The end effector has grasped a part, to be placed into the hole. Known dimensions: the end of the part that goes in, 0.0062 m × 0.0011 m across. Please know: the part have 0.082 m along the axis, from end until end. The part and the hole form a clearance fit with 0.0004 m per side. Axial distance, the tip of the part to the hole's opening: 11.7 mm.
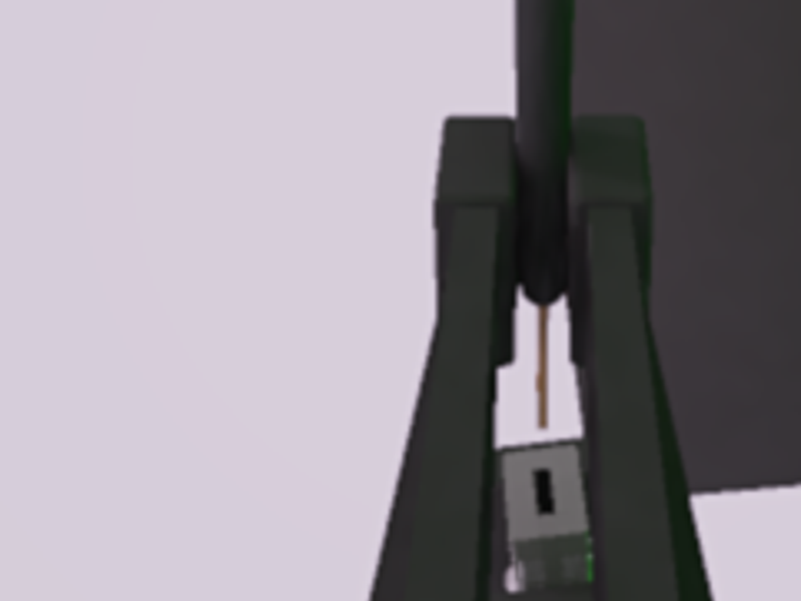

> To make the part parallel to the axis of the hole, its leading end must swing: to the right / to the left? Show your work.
Leading end at [542, 411]
30 mm back along its center line: [543, 152]
If it were straight, that would be at [510, 163]
The difference has a component of 33.9 px to the right
At about 10.83 px/mm, that's 33.9 / 10.83 = 3.1 mm
Its rear end leans asin(3.1 / 30) = 6° that way, so its leading end points to the left
Final answer: right

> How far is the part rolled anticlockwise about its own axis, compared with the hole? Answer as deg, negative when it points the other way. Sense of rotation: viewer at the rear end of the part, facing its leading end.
-3

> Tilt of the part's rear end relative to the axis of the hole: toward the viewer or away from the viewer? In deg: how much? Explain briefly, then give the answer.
If it were straight, the part would be seen about 49° from end-on
It's seen about 52° from end-on
Its rear end leans 52 - 49 = 3° away from the viewer, so its leading end points toward the viewer
Final answer: away, 3°

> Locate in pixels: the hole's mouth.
[543, 491]

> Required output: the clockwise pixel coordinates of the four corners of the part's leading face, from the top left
[535, 393], [546, 393], [548, 430], [537, 430]

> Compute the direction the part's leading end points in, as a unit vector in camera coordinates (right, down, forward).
[0.01, 0.88, 0.48]

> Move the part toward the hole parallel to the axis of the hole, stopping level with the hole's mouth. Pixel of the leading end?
[552, 496]
